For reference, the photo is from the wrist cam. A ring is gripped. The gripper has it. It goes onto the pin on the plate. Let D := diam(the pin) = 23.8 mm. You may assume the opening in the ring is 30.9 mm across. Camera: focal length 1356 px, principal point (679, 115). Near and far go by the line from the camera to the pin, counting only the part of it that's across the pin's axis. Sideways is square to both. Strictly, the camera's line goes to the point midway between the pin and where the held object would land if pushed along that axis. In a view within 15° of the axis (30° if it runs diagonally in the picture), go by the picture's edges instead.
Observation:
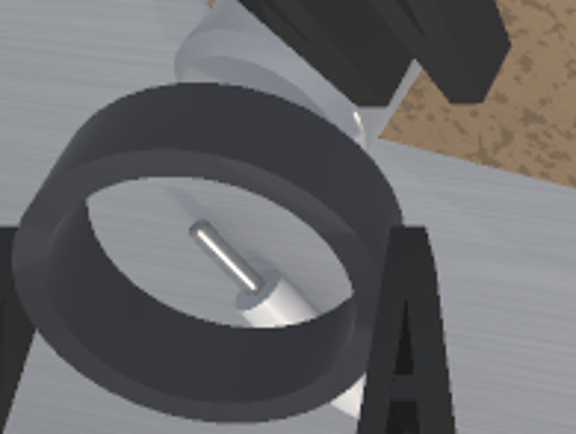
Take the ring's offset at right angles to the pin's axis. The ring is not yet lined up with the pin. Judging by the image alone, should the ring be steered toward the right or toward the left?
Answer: Toward the left

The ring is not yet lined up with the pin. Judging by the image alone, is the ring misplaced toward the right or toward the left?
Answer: Toward the right

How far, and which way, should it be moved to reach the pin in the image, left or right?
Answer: 4.0 mm left

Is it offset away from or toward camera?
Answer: Away

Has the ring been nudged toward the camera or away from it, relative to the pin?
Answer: Away from it

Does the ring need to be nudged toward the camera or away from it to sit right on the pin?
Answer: Toward it

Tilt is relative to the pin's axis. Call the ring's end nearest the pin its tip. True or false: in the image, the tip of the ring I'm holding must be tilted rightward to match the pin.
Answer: True

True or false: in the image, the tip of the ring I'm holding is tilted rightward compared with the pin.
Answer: False

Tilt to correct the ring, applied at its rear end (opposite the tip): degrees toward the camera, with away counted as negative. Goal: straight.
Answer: -20°

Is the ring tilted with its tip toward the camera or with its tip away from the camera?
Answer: It's tilted 20° with its tip away from the camera.
